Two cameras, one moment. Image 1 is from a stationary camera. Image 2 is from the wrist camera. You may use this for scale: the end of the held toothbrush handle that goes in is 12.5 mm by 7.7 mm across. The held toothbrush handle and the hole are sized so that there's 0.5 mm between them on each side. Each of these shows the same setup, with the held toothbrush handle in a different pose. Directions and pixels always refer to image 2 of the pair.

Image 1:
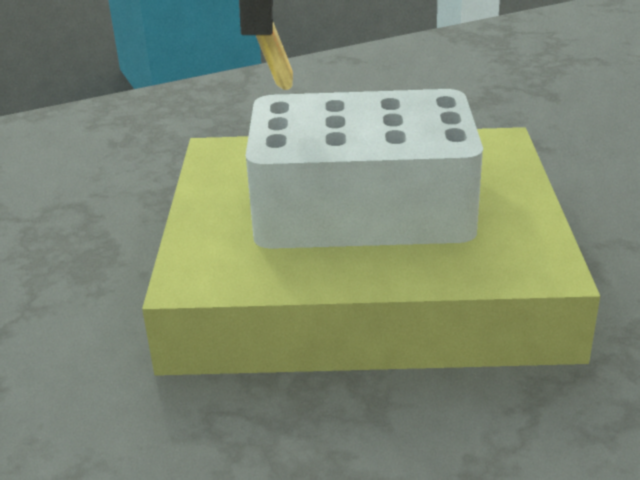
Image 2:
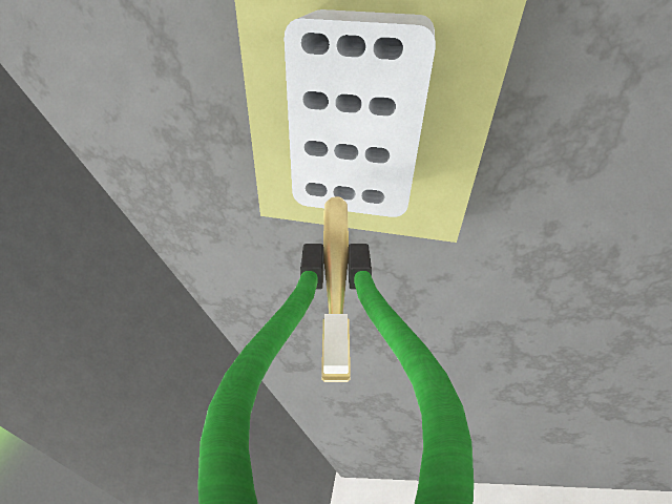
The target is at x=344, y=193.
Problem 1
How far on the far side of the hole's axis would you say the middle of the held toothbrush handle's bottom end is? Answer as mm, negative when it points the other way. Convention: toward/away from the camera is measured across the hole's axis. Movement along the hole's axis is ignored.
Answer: -4
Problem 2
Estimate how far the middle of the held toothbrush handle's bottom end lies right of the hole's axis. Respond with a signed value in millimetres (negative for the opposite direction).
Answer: -3

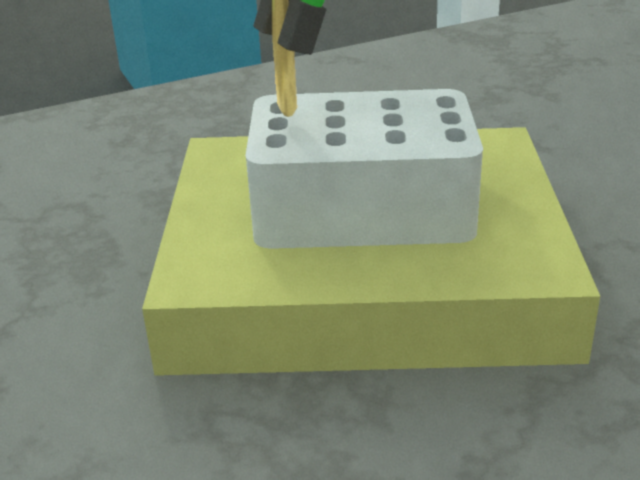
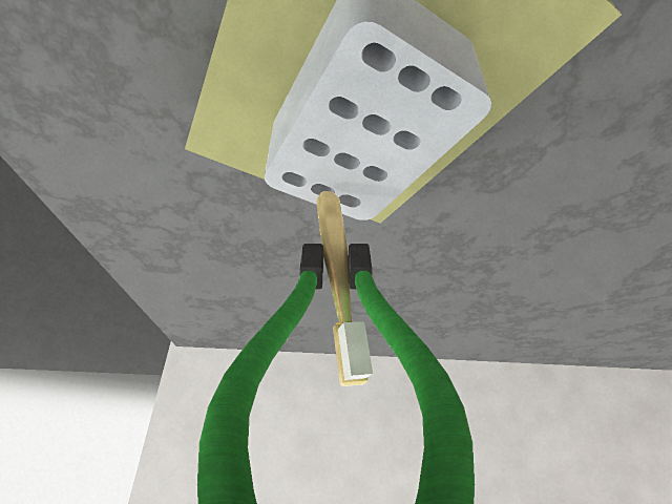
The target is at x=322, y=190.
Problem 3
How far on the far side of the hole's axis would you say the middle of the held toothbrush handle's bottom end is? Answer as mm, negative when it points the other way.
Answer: -4
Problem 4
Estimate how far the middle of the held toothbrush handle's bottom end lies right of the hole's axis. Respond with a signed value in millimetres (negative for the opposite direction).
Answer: 2

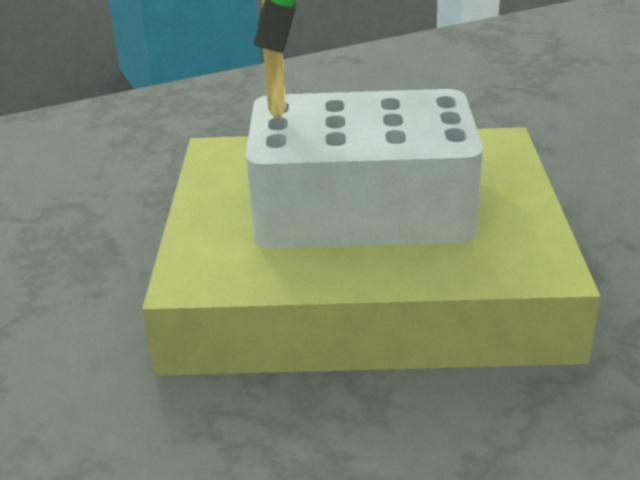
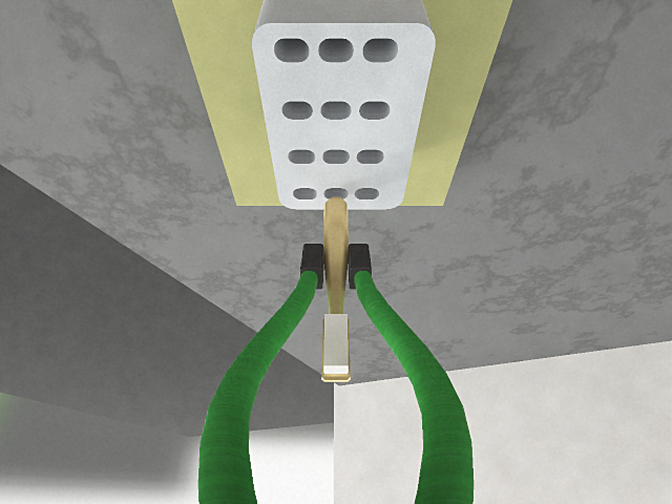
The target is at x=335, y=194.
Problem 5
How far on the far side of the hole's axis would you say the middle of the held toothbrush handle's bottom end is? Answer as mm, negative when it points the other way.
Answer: 0
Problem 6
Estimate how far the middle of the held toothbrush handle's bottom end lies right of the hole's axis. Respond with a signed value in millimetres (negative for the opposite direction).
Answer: 0

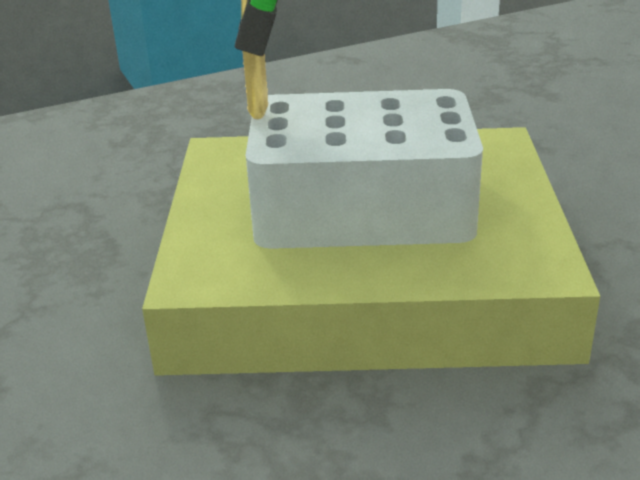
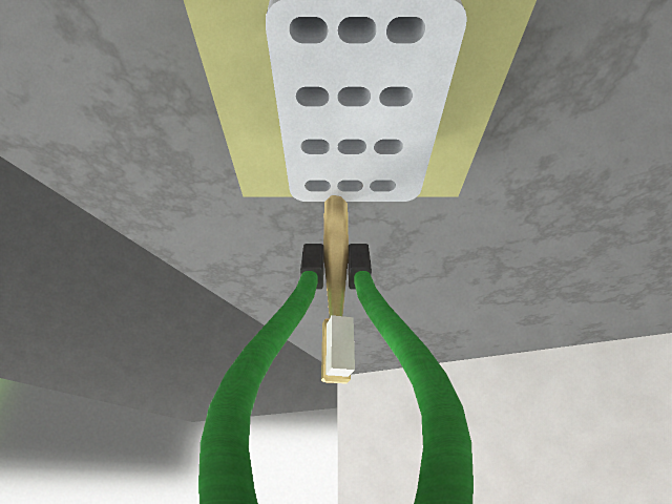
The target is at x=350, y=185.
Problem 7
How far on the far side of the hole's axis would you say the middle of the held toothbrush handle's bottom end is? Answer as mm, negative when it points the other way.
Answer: 9
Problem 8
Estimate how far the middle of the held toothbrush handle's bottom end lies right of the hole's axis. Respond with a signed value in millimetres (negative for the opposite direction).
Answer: -8

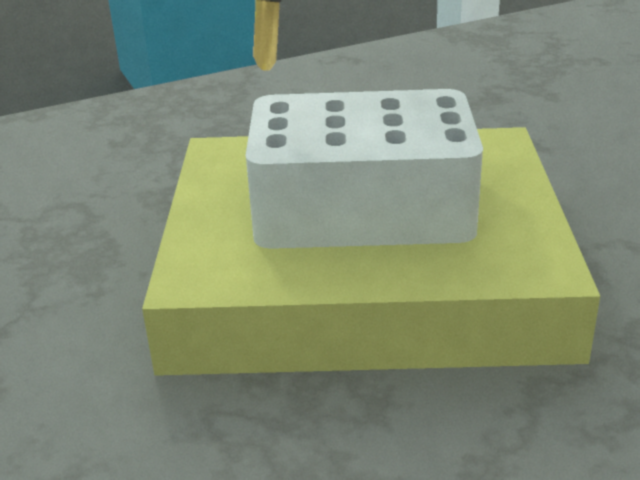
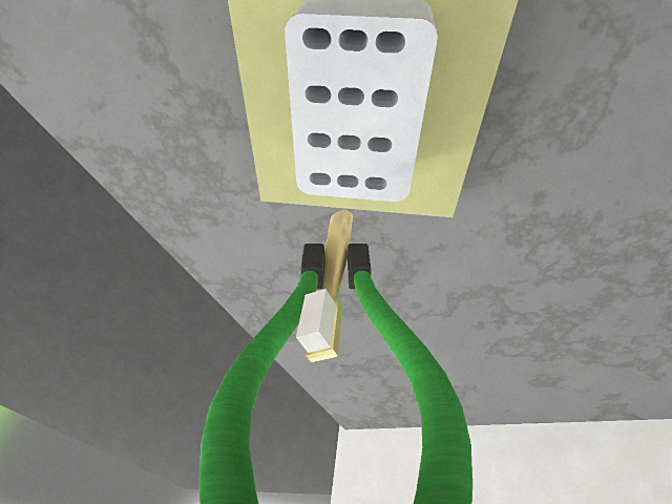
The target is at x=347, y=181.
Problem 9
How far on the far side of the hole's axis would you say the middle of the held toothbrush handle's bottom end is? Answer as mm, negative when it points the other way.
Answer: 4
